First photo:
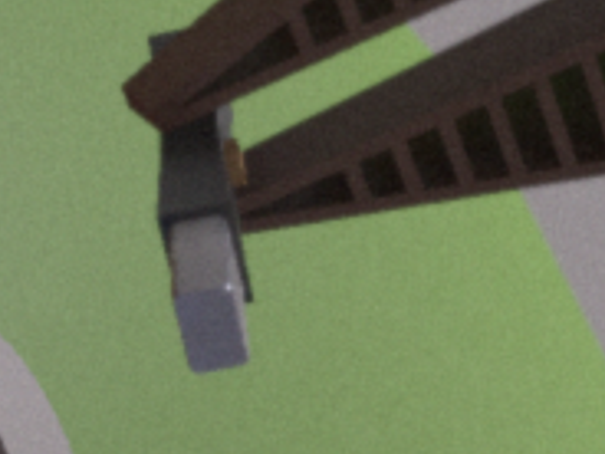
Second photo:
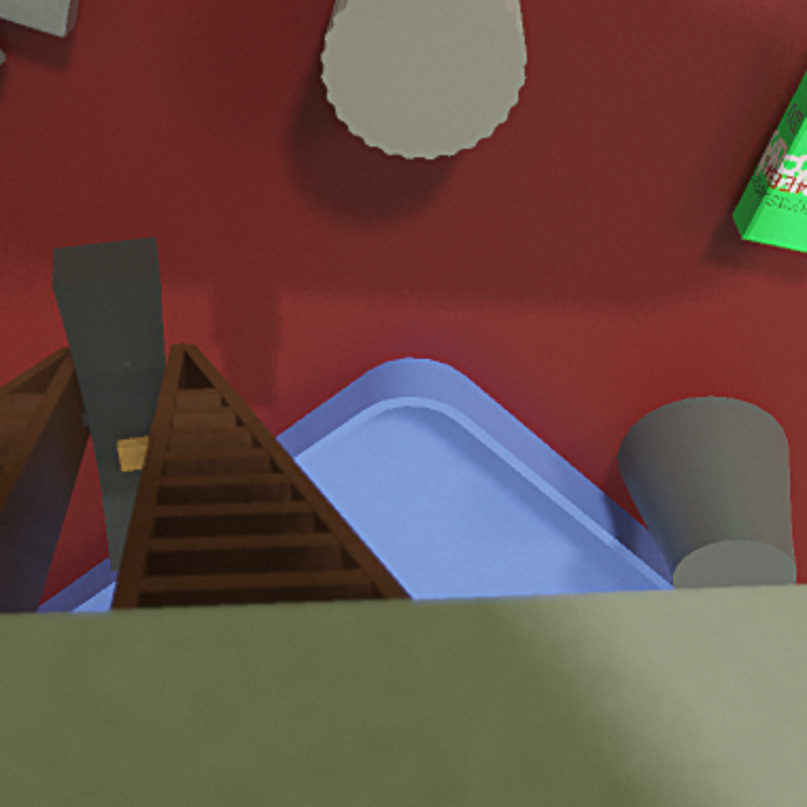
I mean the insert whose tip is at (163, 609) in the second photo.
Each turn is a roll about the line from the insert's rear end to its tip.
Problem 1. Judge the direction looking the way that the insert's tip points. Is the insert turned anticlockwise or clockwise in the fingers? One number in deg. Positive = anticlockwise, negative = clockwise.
+7.1
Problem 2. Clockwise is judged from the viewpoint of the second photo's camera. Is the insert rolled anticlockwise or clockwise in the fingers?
Anticlockwise
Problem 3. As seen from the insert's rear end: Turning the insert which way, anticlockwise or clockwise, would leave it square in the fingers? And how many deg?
7.1 deg clockwise
